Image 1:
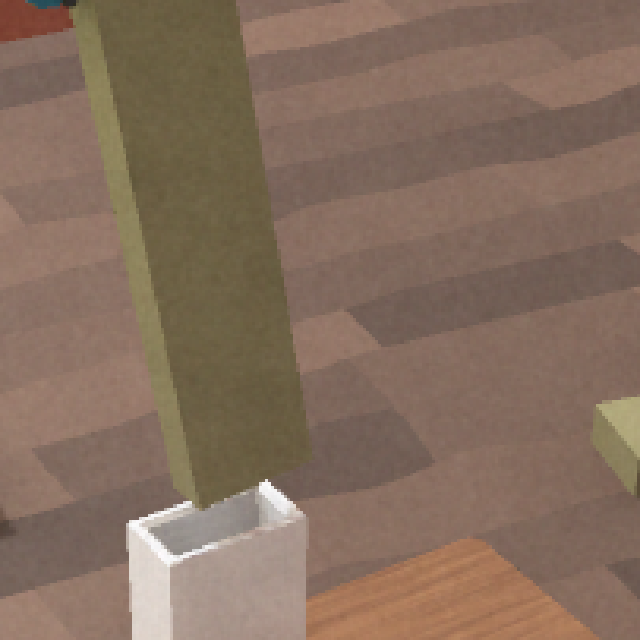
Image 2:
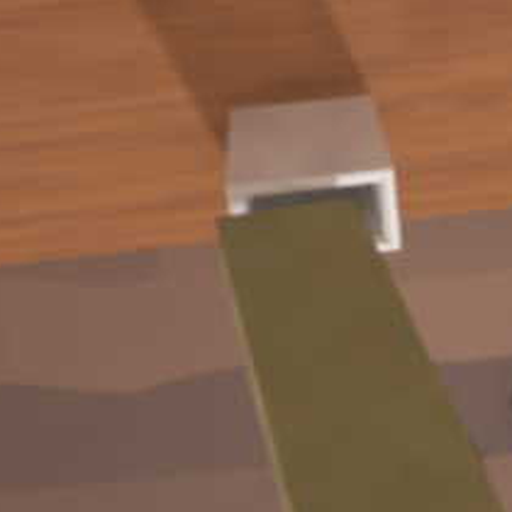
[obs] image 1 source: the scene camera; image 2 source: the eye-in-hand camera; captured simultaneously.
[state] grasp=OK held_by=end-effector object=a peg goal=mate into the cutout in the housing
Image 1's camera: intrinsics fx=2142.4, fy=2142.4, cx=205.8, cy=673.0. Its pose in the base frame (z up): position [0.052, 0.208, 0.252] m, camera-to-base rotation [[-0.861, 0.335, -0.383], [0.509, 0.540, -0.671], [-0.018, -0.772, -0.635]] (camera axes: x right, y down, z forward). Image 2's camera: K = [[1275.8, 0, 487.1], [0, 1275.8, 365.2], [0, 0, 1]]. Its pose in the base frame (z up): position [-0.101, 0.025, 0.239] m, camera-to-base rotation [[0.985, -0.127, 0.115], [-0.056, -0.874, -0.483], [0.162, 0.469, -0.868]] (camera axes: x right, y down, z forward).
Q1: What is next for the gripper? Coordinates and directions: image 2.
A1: Swing the peg's rear end 7 degrees left and 5 degrees to the near side, pivoting on its tip. Shift the peg 5 mm right and 1 mm to the far side. Then guide it straight in.
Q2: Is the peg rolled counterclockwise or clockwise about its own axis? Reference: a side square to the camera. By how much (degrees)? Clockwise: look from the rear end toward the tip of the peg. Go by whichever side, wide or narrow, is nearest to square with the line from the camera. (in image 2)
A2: Clockwise, 13 degrees
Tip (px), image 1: (243, 473)
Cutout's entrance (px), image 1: (217, 518)
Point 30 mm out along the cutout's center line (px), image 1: (214, 369)
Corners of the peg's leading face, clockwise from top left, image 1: (173, 487), (285, 436), (313, 459), (200, 511)
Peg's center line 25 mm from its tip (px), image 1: (219, 347)
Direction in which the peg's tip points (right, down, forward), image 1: [0.17, 0.77, 0.61]
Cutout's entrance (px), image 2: (315, 219)
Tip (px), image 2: (287, 234)
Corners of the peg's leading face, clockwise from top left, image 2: (214, 217), (354, 198), (357, 251), (221, 270)
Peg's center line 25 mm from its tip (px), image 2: (315, 311)
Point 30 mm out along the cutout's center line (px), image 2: (324, 294)
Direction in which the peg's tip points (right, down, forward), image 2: [-0.29, -0.53, 0.80]
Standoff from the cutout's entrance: 8 mm
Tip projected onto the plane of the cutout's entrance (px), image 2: (286, 215)
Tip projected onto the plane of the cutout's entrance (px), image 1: (243, 513)
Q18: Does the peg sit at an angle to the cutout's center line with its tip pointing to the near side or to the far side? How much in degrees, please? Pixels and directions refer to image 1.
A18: Near side, 1 degree
